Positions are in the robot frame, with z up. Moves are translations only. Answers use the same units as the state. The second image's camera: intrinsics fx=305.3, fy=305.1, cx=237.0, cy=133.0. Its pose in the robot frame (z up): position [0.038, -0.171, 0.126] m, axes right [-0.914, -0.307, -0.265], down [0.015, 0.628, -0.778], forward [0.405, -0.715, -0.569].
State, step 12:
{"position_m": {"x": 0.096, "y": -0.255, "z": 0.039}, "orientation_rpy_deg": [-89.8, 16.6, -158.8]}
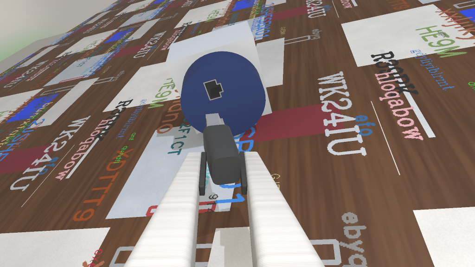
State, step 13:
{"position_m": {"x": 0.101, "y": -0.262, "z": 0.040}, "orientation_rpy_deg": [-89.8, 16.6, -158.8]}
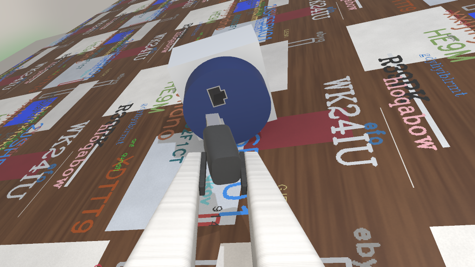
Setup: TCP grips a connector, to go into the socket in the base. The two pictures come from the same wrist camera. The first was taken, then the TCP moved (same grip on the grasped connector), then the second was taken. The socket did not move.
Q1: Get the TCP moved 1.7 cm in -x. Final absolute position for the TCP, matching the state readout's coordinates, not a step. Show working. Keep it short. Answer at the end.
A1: Now at {"x": 0.101, "y": -0.262, "z": 0.040}
Move by {"x": -0.017, "y": 0.000, "z": 0.000}
x: 0.101 - 0.017 = 0.084
y: -0.262 + 0.000 = -0.262
z: 0.040 + 0.000 = 0.040
So: {"x": 0.084, "y": -0.262, "z": 0.040}
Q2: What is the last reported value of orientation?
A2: [-89.8, 16.6, -158.8]
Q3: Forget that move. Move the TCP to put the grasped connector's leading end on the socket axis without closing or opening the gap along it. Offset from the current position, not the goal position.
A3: {"x": -0.003, "y": -0.001, "z": 0.000}
